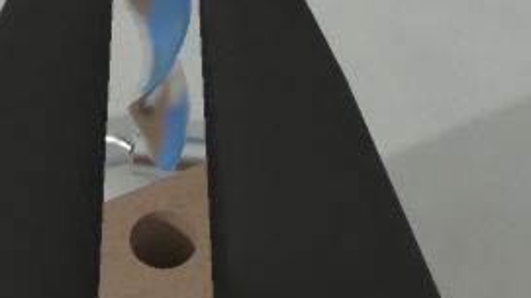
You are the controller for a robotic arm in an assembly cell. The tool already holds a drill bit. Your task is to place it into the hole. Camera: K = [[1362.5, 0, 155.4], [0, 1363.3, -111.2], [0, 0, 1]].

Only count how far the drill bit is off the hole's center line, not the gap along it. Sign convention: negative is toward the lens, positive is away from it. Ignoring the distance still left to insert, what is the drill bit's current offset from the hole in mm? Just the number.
8.0

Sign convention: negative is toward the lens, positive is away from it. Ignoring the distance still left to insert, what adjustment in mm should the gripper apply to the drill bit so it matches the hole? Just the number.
-8.0

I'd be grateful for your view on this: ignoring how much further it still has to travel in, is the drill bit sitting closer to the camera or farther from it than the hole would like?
farther

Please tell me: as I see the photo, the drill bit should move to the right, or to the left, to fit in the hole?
To the right

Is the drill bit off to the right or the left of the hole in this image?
The left
